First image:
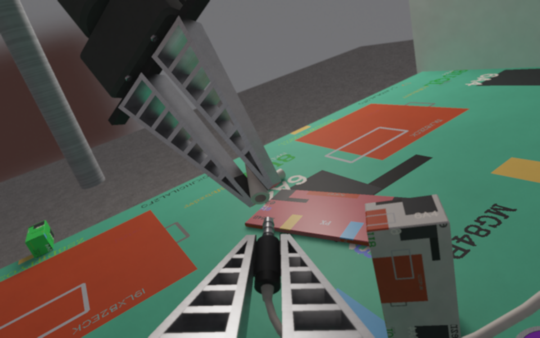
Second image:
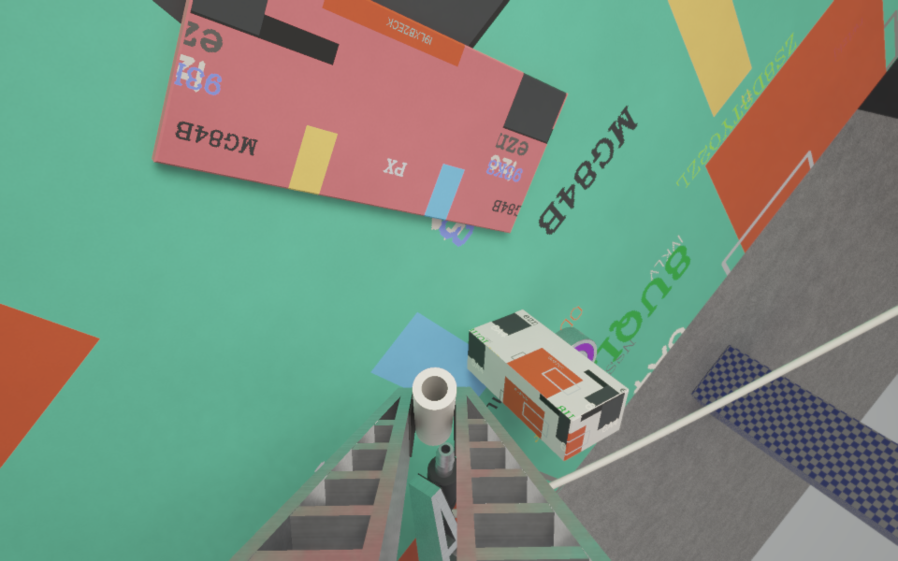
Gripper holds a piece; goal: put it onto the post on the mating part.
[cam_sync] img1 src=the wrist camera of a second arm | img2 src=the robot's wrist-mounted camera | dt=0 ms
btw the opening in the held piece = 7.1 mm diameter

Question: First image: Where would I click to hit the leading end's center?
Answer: (260, 198)

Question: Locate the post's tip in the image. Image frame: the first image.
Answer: (268, 220)

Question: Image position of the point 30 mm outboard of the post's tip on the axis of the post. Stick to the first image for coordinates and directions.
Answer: (269, 185)

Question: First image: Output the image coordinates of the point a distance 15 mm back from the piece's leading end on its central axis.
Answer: (257, 180)

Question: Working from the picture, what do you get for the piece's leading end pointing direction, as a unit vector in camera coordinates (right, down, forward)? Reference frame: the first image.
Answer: [0.18, 0.69, -0.70]

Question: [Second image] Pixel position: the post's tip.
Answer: (445, 449)

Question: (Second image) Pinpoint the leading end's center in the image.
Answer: (433, 427)

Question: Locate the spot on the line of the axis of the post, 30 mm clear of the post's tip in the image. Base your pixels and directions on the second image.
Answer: (449, 404)

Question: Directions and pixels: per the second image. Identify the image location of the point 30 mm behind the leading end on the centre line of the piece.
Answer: (434, 396)

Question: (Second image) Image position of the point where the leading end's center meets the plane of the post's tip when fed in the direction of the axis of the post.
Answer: (431, 456)

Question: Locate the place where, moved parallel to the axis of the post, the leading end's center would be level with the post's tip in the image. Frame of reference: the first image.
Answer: (259, 222)

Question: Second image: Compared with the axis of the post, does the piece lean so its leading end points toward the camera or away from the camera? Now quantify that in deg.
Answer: away, 12°

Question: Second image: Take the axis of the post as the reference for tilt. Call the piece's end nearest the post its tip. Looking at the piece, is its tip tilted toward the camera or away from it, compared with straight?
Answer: away

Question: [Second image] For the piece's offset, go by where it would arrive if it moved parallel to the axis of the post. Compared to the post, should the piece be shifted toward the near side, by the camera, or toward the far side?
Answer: Toward the far side, 3 mm.

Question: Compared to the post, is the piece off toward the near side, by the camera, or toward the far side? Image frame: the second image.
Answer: Toward the near side, 3 mm.

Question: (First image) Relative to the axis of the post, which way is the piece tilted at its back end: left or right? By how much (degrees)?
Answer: left, 10°

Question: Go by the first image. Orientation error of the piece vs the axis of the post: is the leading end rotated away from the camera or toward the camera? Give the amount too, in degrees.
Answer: away, 7°

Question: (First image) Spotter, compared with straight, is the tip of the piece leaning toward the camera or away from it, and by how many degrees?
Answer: Away from the camera, 7°
